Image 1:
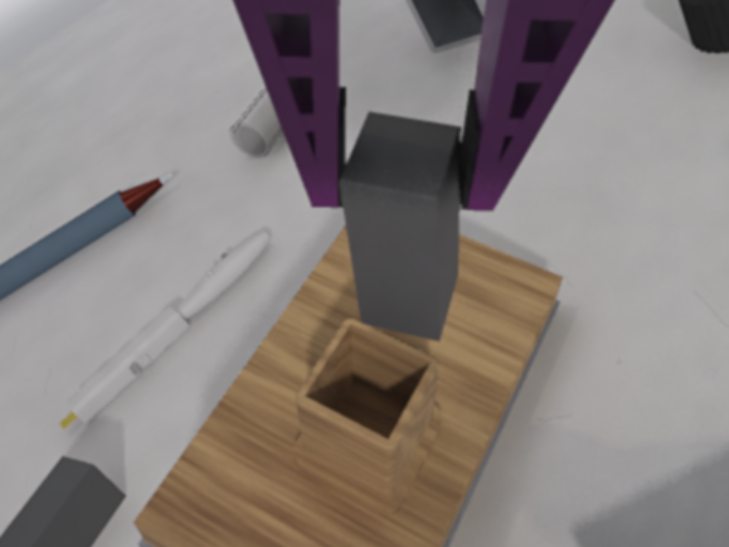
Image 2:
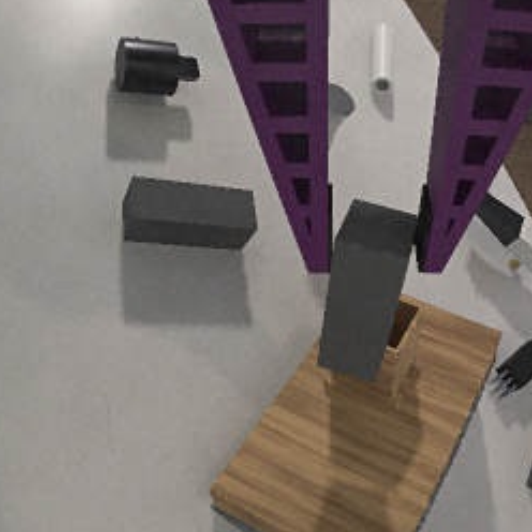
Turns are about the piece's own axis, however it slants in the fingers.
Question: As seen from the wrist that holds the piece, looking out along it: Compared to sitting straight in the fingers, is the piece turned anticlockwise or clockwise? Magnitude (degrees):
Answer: 17° clockwise

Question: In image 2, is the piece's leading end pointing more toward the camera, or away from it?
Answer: Away

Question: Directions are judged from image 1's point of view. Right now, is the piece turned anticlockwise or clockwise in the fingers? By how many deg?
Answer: 17° clockwise

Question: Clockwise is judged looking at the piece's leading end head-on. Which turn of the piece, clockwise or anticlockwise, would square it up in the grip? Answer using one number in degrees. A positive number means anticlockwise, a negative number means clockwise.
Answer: -17
